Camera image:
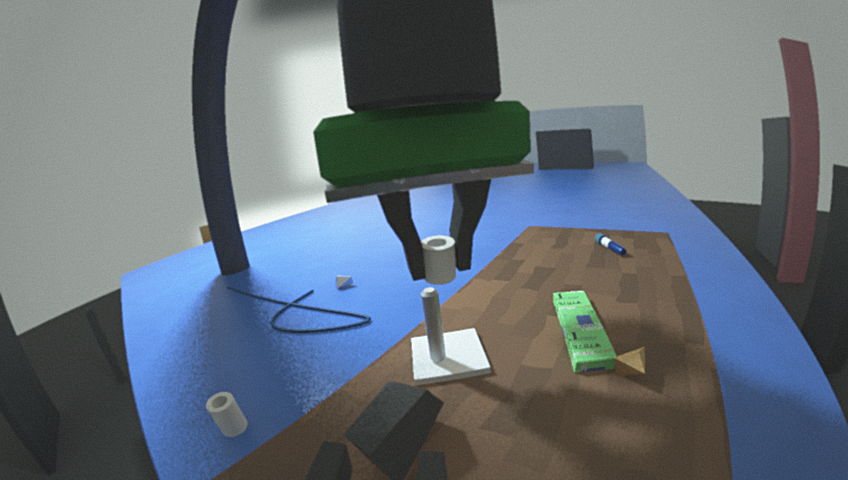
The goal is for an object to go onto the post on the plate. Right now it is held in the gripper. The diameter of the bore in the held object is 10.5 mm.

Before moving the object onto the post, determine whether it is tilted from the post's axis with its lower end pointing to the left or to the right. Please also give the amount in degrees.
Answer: 2° left
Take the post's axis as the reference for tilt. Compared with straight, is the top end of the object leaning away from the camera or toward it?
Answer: Toward
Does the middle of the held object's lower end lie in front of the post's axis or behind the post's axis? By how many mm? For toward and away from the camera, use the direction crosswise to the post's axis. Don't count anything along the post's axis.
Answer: 0 mm
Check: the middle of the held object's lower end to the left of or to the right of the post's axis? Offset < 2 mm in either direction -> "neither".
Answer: Right
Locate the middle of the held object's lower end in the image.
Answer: x=439, y=276
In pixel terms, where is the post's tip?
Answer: x=428, y=289
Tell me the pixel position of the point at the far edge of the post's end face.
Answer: x=428, y=287
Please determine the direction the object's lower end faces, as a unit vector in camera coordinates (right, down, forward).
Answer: [0.09, 0.91, 0.40]
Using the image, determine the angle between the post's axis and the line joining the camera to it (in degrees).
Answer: 65
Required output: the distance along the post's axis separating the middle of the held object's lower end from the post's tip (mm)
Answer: 7
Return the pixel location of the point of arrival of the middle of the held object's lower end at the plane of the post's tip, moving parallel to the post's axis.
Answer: x=441, y=288
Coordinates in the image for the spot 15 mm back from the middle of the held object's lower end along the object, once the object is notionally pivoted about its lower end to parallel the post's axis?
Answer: x=436, y=250
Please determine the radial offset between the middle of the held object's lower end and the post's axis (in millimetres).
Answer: 7
